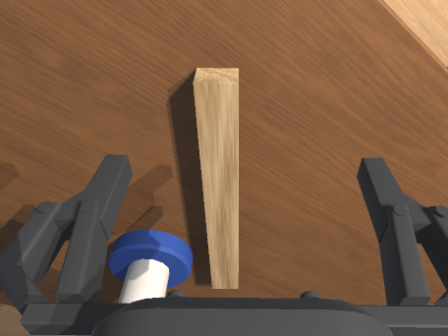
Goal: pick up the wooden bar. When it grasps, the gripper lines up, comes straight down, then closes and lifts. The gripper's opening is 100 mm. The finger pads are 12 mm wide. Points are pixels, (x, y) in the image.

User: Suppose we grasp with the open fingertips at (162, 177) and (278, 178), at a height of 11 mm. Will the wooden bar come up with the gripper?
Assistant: Yes.
